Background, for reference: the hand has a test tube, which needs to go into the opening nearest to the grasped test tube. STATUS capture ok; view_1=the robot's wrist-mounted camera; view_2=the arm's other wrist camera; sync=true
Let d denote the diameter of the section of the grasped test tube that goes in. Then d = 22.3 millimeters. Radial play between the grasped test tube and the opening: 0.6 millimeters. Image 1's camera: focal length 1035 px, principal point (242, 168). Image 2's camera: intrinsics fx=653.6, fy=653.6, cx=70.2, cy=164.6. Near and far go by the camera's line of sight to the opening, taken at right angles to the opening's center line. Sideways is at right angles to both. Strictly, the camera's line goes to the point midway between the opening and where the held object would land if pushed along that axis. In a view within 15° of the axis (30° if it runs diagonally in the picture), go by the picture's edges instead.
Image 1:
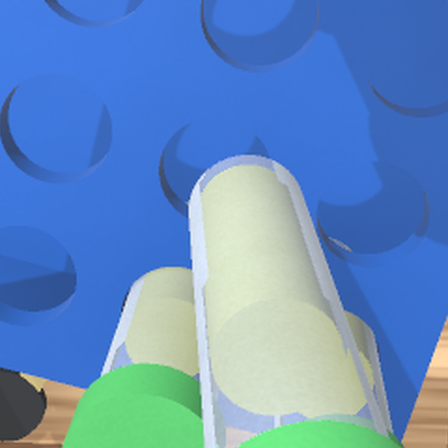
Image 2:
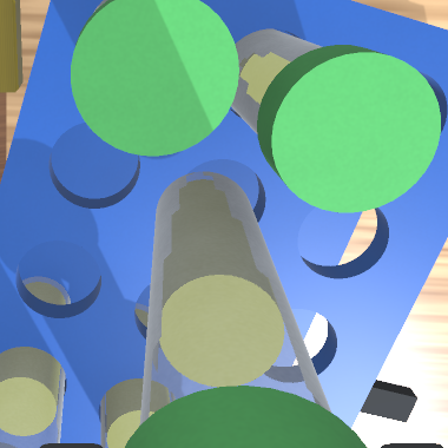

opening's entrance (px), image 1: (215, 172)
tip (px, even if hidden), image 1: (246, 207)
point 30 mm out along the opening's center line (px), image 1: (205, 222)
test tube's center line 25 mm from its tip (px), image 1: (257, 262)
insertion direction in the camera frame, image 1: [0.03, -0.29, 0.96]
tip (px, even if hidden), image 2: (203, 215)
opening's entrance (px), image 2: (219, 202)
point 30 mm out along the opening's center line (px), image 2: (244, 250)
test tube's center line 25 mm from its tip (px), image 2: (208, 255)
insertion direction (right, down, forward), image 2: [0.04, -0.29, 0.96]
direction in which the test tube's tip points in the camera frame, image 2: [0.15, -0.24, 0.96]
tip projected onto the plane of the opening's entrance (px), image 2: (194, 193)
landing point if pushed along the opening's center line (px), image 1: (248, 183)
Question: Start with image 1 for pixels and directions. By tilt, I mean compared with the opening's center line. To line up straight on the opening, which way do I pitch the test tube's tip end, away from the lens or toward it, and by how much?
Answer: Away from the lens, 2.0°
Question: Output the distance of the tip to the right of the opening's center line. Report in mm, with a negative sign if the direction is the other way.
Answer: 7
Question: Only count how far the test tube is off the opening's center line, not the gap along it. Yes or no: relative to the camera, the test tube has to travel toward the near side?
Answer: Yes
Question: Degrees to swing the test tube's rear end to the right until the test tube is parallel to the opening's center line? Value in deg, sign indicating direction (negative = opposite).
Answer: -6.6
